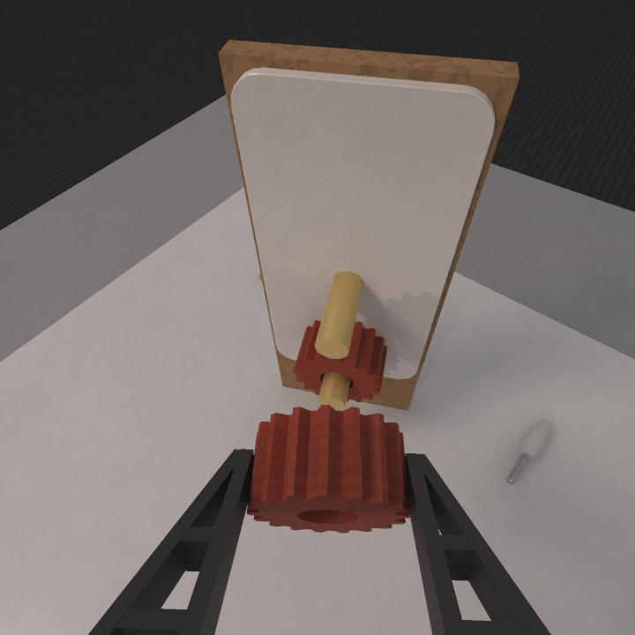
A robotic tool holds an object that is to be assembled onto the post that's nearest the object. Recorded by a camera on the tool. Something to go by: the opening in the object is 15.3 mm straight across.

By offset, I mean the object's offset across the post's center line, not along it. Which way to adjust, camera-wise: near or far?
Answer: Far.
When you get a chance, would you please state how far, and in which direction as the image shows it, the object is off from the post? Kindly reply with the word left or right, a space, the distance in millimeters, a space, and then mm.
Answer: right 5.5 mm
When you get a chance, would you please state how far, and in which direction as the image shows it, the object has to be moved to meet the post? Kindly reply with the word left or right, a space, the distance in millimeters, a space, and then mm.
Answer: left 5.5 mm
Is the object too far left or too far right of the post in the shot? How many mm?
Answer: Right, 5.5 mm
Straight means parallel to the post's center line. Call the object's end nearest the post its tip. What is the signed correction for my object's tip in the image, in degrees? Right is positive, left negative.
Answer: 11°
